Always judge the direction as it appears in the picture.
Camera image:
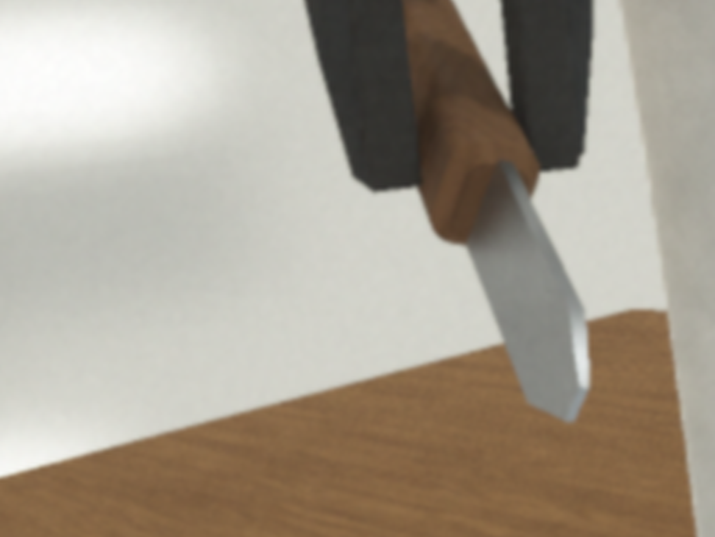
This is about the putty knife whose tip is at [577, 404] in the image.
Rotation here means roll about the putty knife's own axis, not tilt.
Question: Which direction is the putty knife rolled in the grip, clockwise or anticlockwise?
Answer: clockwise
